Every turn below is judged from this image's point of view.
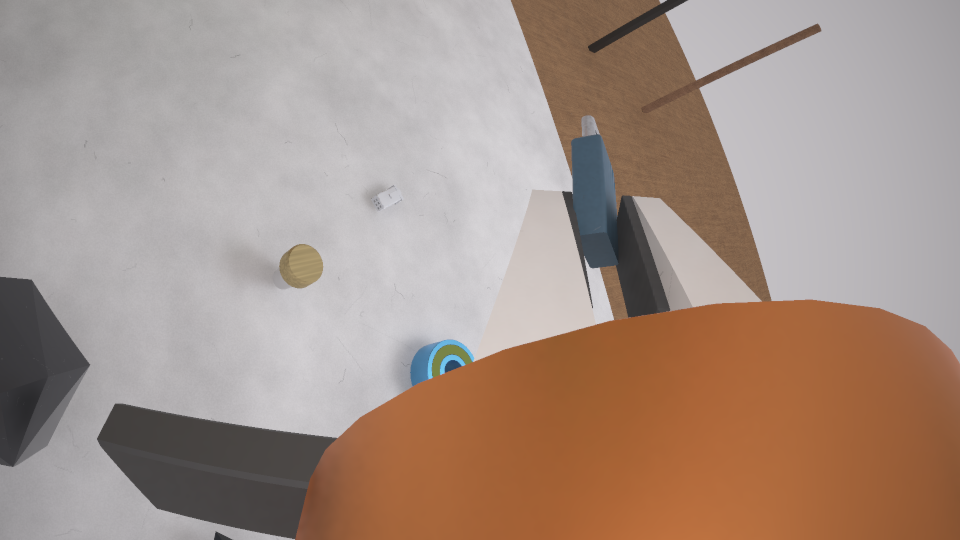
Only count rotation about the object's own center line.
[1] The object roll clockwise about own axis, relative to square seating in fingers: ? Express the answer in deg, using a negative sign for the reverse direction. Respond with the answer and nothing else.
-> -24
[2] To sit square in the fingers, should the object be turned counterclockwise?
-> No
